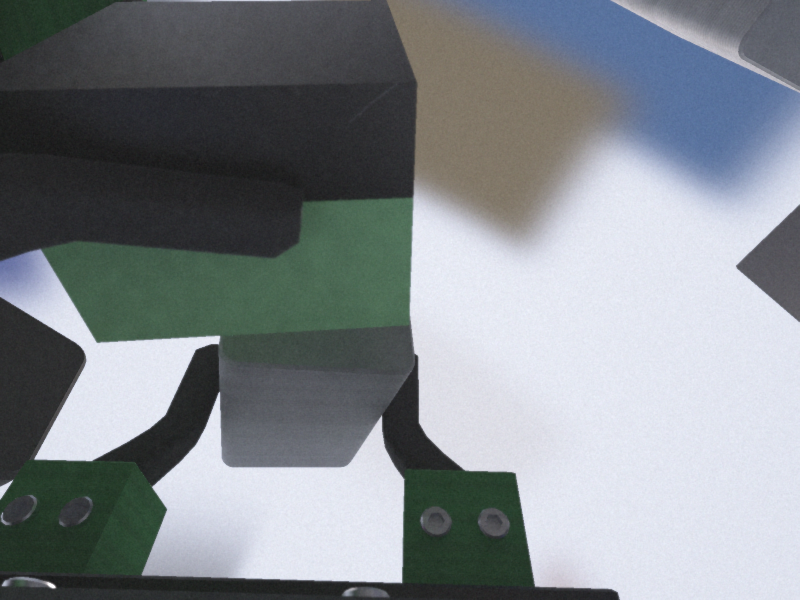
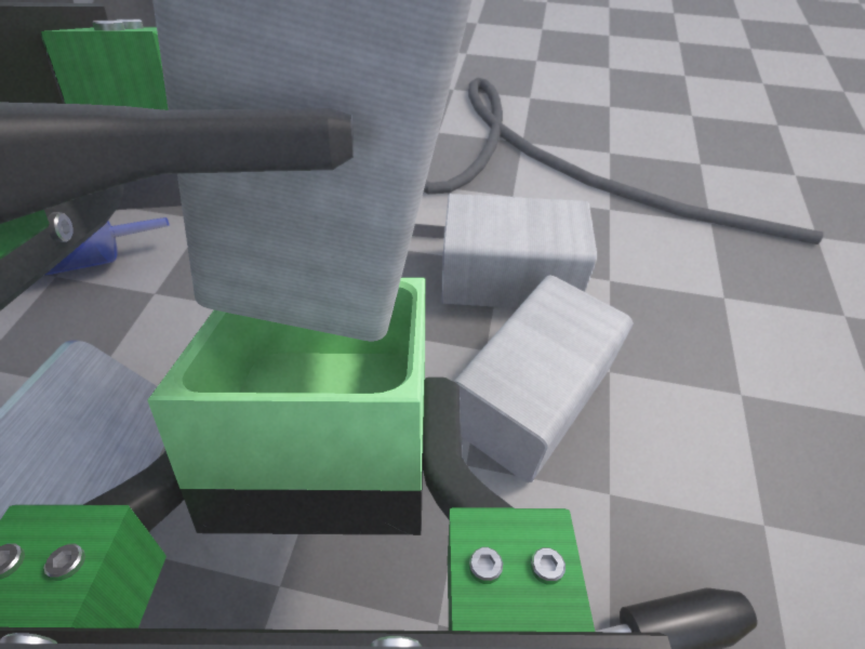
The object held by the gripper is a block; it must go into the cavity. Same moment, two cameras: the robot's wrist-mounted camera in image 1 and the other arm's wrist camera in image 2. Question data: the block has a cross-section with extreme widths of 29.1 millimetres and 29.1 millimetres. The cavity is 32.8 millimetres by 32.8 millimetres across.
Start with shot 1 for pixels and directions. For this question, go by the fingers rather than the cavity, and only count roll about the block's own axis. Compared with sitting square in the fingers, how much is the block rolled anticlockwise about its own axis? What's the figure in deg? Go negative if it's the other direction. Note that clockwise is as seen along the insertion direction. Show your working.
Across its tip, its midline runs from (232,279) to (406,296)
Square in the fingers, that would run from (234,271) to (406,304)
So it's rolled about 6° clockwise
=> -6
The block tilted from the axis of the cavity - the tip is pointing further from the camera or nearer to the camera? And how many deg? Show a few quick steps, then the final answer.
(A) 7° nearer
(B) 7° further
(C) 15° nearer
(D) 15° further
Tip at (323,288)
30 mm back along its center line: (301,371)
If it were straight, that would be at (337,400)
The difference has a component of 30.2 px further from the camera
At about 3.79 px/mm, that's 30.2 / 3.79 = 8.0 mm
Its back end leans asin(8.0 / 30) = 15° that way, so its tip points nearer to the camera
=> C
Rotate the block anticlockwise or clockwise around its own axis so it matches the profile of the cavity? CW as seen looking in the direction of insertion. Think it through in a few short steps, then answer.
Across its tip, its midline runs from (232,279) to (406,296)
Matched to the cavity, that would run from (232,276) to (406,298)
So it's rolled about 2° clockwise
=> anticlockwise
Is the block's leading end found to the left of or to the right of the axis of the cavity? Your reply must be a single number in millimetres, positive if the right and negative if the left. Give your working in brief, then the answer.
Tip at (323,288), cavity at (274,247)
Gap along the axis ≈ 8.0 mm
Pushed straight in, it lands at (318,247)
Its miss has a component of 43.9 px to the right
Scale that way ≈ 6.77 px/mm
Offset = 43.9 / 6.77 = 6.5 mm
=> 6.5
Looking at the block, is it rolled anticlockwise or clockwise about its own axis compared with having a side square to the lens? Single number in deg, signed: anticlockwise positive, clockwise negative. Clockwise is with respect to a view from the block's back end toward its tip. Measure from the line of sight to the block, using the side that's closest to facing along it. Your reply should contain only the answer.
-11
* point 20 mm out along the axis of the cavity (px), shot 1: (292,339)
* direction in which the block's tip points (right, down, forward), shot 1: [0.28, -0.57, -0.77]
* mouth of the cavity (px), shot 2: (311,326)
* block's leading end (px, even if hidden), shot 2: (311,265)
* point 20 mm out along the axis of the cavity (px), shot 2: (295,209)
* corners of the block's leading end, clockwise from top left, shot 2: (252,199), (401,234), (381,343), (193,305)
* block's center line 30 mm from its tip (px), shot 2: (325,89)
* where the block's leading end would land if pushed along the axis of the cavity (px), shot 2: (316,306)
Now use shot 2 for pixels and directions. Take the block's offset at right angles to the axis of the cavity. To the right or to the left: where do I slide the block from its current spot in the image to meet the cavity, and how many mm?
To the left, 1.3 mm
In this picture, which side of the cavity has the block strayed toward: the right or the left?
It has strayed toward the right.
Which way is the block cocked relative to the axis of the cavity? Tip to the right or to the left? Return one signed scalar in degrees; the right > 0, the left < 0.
-9
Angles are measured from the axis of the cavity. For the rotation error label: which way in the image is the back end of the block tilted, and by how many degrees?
Right, 9°
